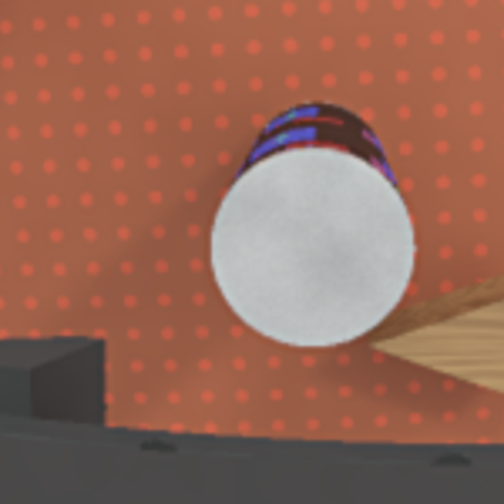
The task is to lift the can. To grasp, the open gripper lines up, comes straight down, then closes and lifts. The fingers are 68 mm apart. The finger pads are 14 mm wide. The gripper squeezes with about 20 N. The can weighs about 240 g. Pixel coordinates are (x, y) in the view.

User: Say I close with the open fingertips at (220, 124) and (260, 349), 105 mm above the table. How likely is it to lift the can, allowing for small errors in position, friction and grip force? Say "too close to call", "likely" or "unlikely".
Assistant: too close to call
